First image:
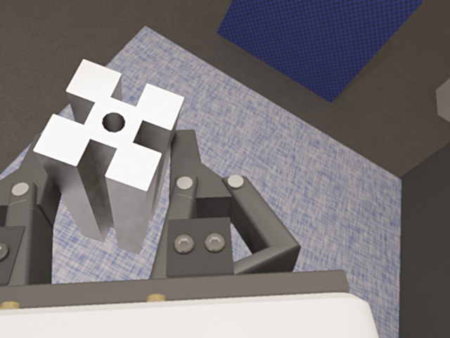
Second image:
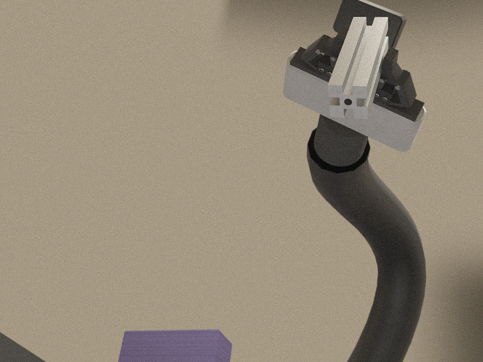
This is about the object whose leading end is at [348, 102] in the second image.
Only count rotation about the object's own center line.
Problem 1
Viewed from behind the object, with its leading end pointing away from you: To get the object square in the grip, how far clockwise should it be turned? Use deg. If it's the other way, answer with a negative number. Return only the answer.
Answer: -20
